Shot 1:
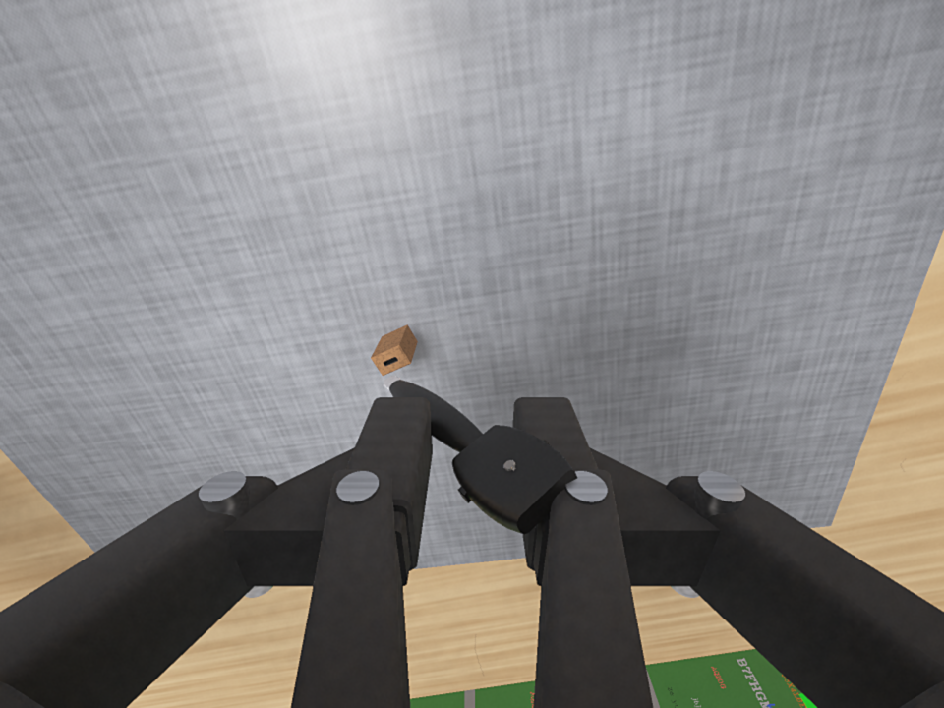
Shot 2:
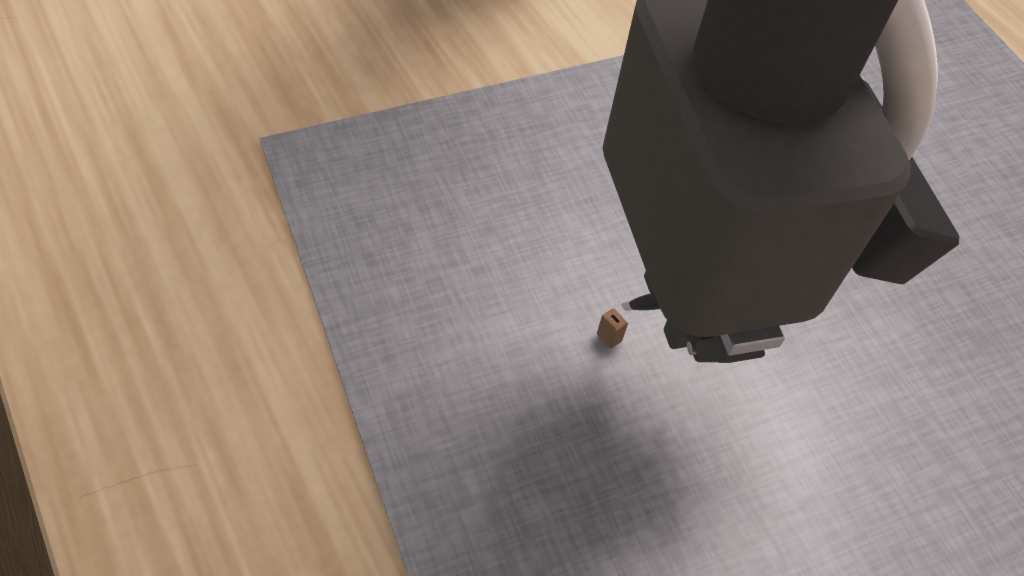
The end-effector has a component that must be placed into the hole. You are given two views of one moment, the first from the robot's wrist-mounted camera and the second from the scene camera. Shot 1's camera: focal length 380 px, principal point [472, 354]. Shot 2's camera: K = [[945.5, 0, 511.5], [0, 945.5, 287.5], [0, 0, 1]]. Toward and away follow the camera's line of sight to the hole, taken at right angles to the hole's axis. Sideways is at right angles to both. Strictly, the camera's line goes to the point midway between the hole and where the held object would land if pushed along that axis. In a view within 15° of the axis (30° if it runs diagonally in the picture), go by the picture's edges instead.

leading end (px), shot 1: [387, 379]
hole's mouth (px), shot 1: [390, 361]
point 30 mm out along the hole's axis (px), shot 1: [362, 430]
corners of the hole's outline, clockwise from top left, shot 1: [383, 362], [395, 356], [398, 360], [385, 366]
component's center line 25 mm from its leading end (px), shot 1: [425, 407]
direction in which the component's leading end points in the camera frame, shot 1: [-0.48, -0.16, 0.86]
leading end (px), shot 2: [622, 306]
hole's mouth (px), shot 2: [615, 318]
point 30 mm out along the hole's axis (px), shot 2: [628, 276]
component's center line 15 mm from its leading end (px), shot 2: [643, 303]
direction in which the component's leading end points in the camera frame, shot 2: [-0.41, 0.11, 0.91]
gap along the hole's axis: 11 mm
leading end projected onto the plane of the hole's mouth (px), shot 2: [618, 321]
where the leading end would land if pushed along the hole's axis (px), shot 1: [395, 359]
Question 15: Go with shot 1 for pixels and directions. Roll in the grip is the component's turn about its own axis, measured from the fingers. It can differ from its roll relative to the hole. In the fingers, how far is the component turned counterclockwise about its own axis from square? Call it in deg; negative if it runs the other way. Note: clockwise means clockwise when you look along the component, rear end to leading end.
+28.6
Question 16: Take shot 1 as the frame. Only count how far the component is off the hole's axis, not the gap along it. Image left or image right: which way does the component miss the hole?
Image right
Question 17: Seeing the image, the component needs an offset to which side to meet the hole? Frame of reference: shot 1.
The left
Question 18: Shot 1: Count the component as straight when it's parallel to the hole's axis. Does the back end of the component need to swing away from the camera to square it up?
Yes
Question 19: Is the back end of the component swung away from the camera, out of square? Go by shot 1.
No
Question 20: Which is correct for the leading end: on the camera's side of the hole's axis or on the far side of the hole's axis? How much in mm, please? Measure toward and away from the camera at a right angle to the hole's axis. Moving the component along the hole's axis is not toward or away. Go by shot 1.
camera's side, 1 mm
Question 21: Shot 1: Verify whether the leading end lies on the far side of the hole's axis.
no
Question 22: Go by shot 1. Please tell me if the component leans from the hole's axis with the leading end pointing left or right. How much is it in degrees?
left, 19.8°
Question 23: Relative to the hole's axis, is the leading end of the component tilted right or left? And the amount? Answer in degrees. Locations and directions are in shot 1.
left, 19.8°
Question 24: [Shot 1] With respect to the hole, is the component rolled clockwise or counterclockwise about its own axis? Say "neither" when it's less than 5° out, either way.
neither
